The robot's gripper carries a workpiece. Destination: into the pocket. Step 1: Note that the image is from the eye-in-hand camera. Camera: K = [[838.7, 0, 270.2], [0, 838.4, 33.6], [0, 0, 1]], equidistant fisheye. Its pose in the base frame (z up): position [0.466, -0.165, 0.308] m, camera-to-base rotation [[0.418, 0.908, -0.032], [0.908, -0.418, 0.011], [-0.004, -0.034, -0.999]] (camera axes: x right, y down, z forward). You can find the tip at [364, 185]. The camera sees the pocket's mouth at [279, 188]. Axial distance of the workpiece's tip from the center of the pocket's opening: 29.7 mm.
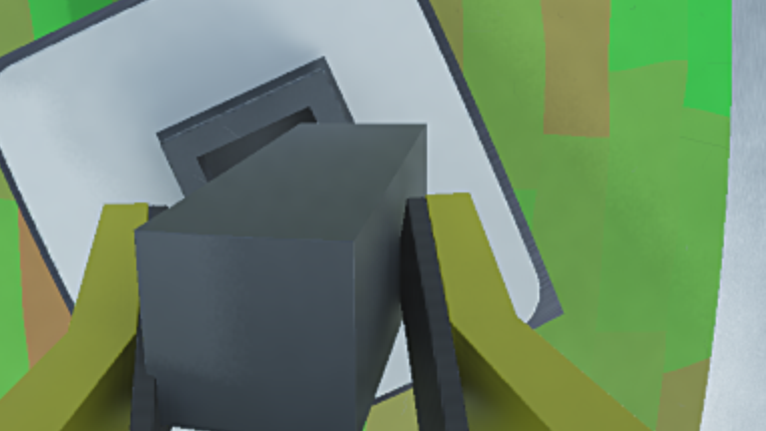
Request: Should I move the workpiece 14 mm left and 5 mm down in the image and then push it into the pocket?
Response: Not yet. Swing the workpiece's back end 16 degrees right and 5 degrees up in the image, pivoting on its tip. Turn it 23 degrees counterclockwise, as seen from its back end. Then make that move, and guide it straight in.
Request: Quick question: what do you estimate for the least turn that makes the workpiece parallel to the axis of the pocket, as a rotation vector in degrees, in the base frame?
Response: [-17, 2, 0]
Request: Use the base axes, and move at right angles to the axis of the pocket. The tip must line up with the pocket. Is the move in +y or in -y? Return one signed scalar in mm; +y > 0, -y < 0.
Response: -15
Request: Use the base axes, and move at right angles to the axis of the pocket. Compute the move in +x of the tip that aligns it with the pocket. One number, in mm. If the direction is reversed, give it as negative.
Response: -2
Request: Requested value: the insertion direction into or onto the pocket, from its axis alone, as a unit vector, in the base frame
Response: [0.00, 0.00, -1.00]
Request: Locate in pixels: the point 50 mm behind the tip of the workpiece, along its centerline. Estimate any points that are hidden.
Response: [287, 287]
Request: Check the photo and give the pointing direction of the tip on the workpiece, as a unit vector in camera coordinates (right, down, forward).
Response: [0.28, -0.06, 0.96]
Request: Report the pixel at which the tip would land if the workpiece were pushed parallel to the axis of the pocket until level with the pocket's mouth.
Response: [348, 164]
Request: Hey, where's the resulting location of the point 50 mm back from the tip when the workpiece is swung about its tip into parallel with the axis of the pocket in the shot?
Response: [412, 251]
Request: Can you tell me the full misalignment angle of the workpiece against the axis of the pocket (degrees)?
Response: 17 degrees
